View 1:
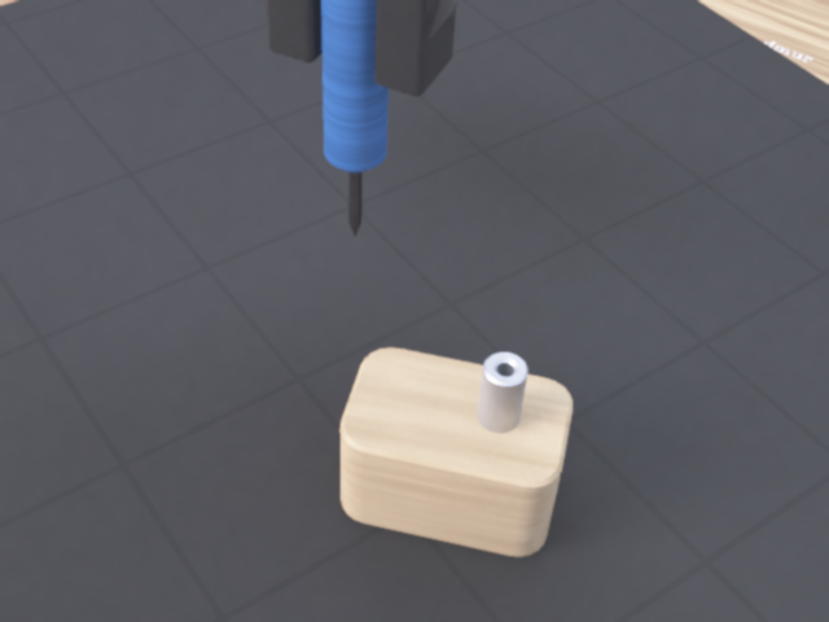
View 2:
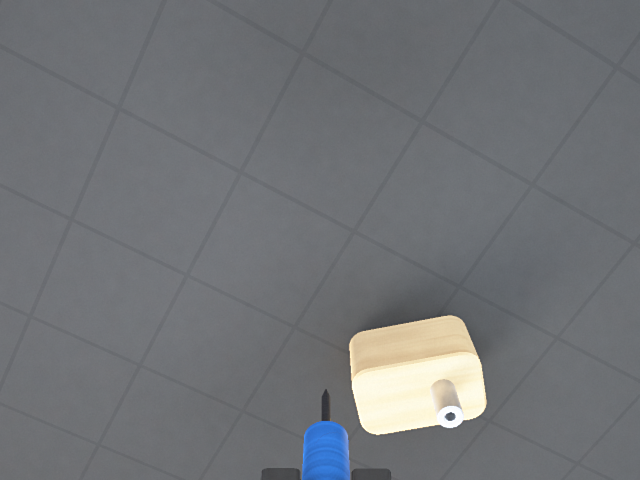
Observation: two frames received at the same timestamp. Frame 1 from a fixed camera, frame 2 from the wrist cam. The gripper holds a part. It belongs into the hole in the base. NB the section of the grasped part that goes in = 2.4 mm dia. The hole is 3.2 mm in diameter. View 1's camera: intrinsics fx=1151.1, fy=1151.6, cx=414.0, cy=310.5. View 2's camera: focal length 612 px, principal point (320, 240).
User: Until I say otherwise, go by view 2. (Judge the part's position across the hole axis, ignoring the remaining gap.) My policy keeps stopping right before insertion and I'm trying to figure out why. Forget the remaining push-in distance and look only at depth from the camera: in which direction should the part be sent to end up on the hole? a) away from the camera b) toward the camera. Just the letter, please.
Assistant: a
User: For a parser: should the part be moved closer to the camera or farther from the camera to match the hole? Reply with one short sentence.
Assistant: It should be moved farther from the camera.
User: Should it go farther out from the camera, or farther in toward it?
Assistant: Farther out from the camera, 19.0 mm.
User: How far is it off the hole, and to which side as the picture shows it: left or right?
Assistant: 33.7 mm to the left
